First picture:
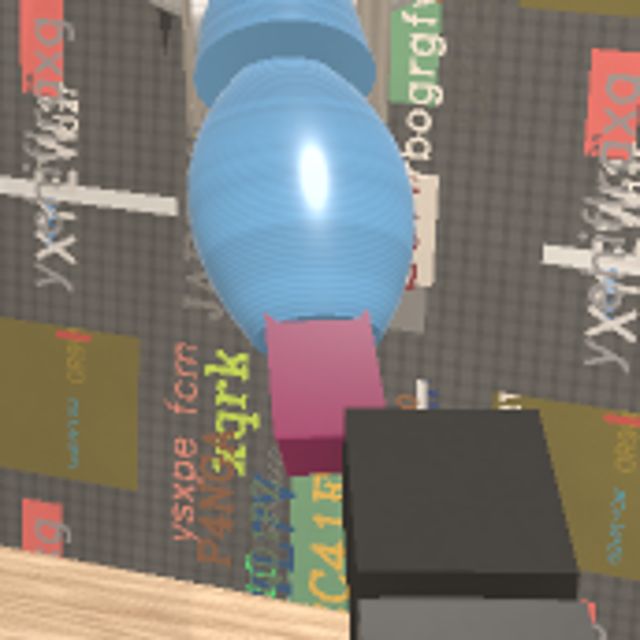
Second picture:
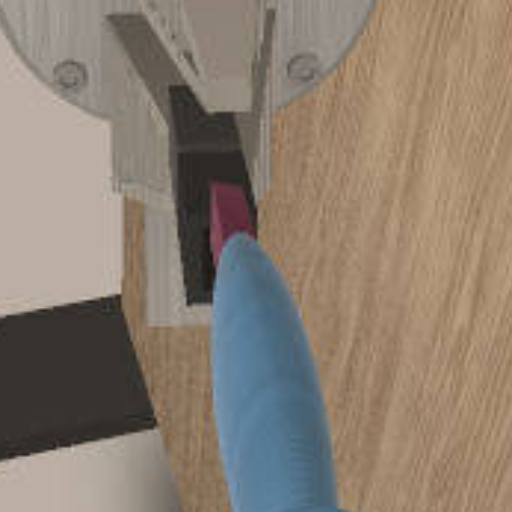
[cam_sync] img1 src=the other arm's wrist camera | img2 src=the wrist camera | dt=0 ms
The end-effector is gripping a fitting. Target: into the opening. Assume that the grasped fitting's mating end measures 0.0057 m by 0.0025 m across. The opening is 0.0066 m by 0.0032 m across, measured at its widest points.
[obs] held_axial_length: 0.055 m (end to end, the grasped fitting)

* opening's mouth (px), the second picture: [221, 259]
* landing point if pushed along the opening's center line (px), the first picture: [332, 460]
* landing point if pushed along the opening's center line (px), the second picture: [225, 208]
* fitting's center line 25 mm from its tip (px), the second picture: [271, 427]
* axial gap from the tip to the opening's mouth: 0.3 mm
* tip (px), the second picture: [226, 210]
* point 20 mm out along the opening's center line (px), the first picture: [401, 218]
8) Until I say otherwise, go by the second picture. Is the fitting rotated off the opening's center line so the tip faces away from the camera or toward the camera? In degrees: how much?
away, 3°
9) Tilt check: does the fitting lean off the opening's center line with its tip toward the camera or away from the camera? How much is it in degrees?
away, 3°
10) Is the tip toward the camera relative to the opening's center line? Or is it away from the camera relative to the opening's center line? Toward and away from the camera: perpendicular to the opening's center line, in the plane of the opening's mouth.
toward
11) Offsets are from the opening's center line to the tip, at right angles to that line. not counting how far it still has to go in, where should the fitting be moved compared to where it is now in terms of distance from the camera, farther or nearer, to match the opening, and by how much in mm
farther, 5.0 mm
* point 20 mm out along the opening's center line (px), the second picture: [254, 440]
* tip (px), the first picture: [332, 455]
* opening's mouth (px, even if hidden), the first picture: [438, 456]
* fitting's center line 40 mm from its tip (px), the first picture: [283, 62]
